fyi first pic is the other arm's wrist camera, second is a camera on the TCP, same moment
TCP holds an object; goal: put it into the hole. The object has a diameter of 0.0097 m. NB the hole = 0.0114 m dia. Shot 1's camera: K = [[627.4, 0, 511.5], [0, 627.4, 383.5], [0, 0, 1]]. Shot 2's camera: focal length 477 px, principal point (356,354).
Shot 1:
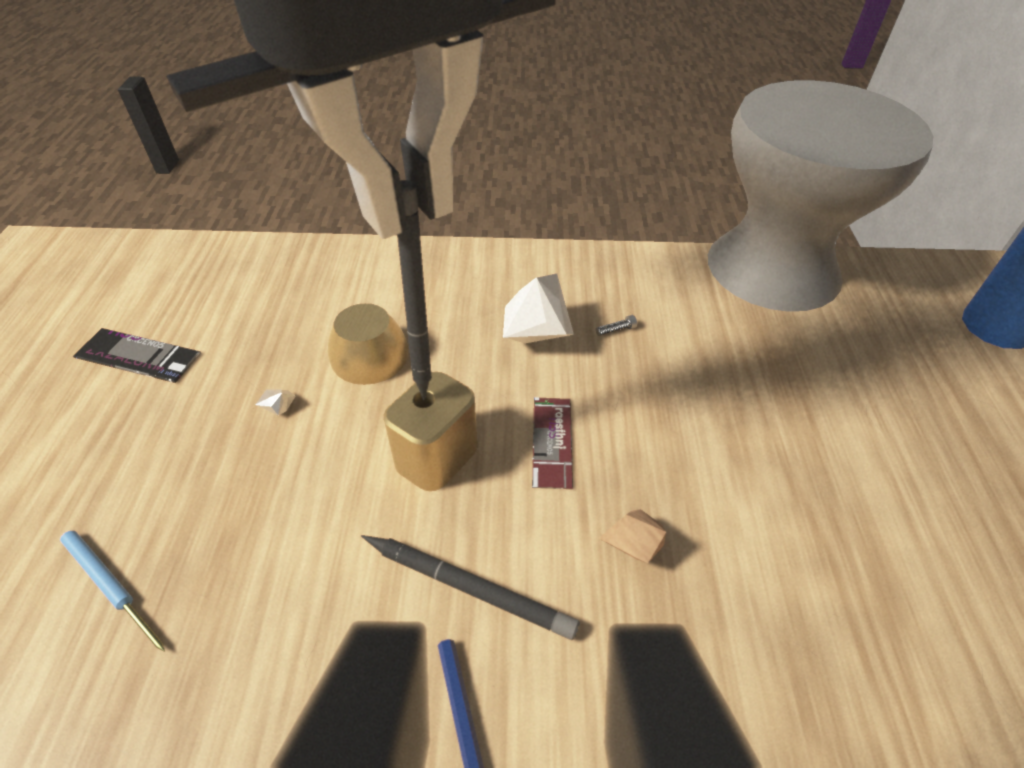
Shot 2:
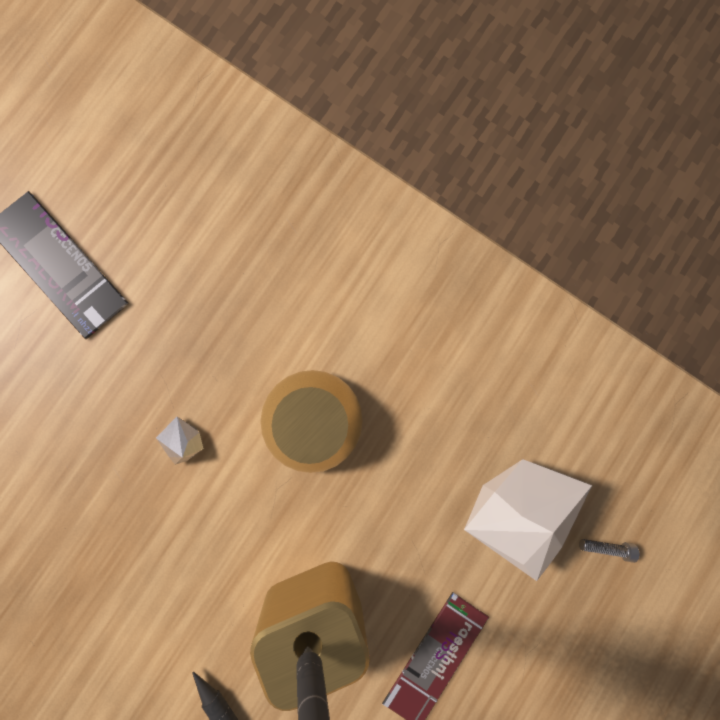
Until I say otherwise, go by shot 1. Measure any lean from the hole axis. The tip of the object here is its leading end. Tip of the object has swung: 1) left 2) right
1

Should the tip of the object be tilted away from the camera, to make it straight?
Yes
